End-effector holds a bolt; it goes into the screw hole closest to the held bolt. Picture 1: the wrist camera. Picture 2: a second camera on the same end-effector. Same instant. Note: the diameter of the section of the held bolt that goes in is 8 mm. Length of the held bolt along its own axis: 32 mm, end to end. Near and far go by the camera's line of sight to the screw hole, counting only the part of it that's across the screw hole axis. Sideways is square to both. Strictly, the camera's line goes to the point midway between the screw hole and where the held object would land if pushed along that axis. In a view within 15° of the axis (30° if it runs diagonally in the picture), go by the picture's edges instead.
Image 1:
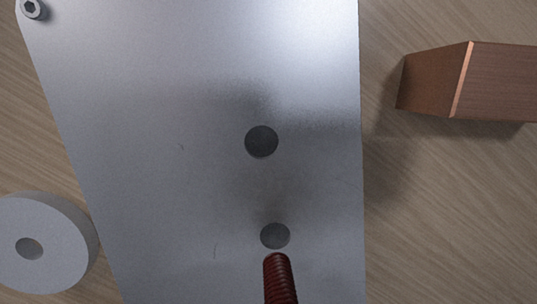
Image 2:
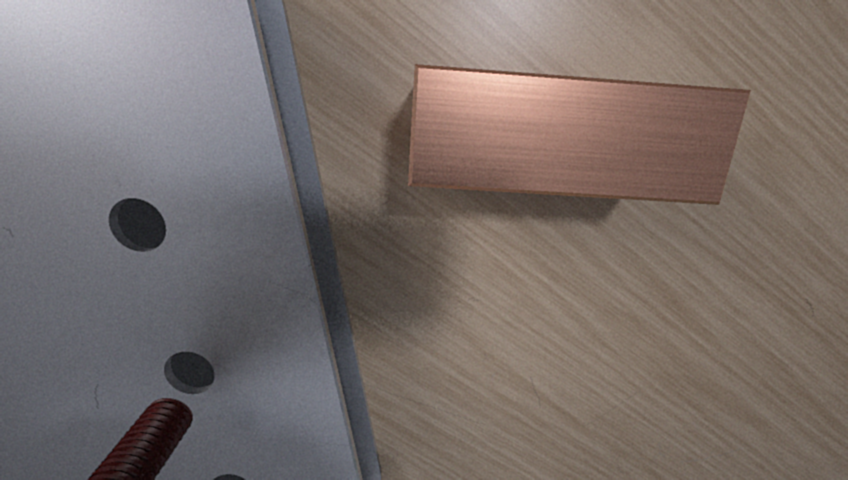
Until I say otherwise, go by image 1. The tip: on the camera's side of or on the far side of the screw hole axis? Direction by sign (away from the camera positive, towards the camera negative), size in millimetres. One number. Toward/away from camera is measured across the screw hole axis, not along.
3.7
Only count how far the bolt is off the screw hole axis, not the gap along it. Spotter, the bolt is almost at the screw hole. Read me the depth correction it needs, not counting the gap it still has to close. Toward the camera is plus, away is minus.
+3.7 mm
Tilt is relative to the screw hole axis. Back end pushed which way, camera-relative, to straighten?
Toward the camera.
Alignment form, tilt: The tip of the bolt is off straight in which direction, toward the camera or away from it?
The tip is off straight by 4° toward the camera.
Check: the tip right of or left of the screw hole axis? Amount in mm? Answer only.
Left, 0.4 mm
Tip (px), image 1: (276, 262)
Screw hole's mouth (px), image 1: (275, 236)
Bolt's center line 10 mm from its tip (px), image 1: (280, 294)
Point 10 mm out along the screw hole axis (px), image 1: (277, 259)
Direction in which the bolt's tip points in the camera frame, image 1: [-0.06, -0.34, 0.94]
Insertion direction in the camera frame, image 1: [-0.03, -0.27, 0.96]
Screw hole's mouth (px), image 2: (189, 373)
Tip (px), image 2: (171, 414)
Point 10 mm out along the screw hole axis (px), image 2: (154, 410)
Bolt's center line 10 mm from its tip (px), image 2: (133, 465)
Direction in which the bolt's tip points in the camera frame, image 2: [-0.06, -0.34, 0.94]
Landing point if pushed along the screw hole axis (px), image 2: (192, 389)
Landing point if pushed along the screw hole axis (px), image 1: (274, 246)
